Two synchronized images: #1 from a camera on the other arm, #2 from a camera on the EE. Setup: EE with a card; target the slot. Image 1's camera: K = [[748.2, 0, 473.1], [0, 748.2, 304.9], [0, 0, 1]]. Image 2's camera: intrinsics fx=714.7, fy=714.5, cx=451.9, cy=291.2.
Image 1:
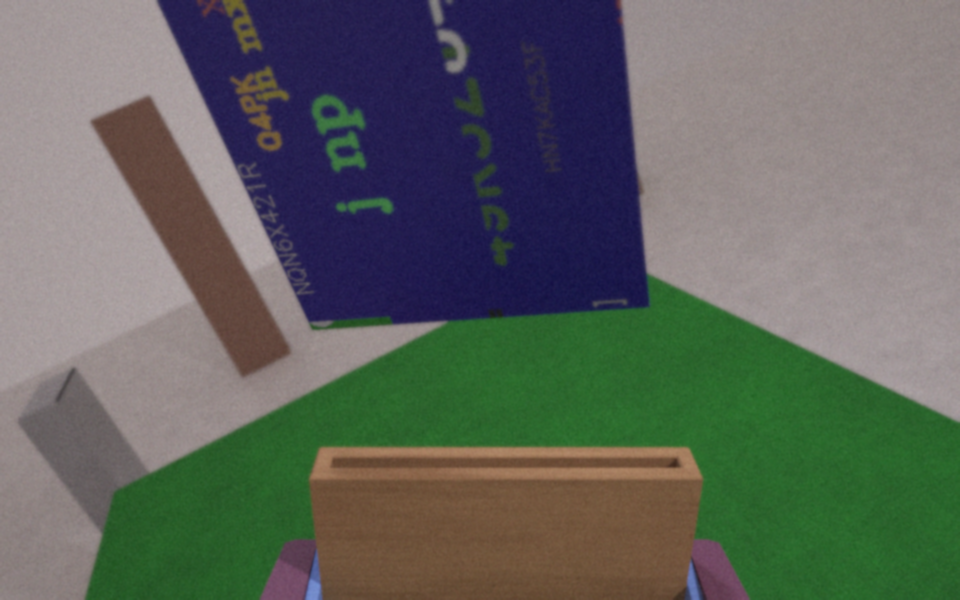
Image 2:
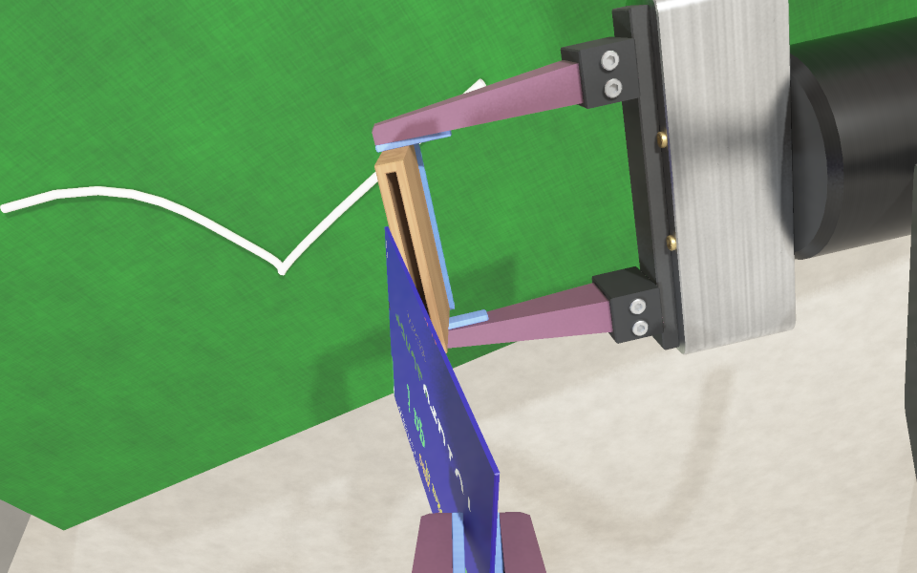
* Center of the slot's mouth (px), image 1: [505, 461]
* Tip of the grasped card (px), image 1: [471, 318]
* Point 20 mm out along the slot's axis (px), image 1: [507, 351]
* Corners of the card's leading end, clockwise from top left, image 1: [321, 327], [640, 305], [640, 309], [320, 331]
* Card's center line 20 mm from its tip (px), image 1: [440, 211]
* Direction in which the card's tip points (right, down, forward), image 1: [0.22, 0.76, 0.61]
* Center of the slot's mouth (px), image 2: [412, 264]
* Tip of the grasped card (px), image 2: [390, 316]
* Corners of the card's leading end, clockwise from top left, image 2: [384, 231], [388, 231], [396, 389], [393, 390]
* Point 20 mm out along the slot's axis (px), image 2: [407, 290]
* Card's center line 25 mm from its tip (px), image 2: [411, 371]
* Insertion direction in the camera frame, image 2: [0.02, -0.38, 0.92]
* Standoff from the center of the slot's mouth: 22.8 mm
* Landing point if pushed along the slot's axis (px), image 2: [398, 284]
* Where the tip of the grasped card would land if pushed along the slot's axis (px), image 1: [471, 441]

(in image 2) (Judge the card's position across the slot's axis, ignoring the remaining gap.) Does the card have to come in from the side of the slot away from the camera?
Yes

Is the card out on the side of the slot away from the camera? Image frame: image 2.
Yes

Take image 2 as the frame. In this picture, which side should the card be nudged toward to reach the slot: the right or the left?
It should be nudged toward the right.

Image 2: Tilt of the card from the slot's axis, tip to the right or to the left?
Left

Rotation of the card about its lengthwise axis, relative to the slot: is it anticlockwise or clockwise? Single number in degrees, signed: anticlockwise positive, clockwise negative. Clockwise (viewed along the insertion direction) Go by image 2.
-10

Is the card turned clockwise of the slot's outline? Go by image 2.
Yes.

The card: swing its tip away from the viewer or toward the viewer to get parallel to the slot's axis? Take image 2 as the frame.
Away

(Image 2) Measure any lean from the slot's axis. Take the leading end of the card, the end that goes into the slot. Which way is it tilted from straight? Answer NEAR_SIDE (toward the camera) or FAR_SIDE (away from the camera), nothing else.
NEAR_SIDE
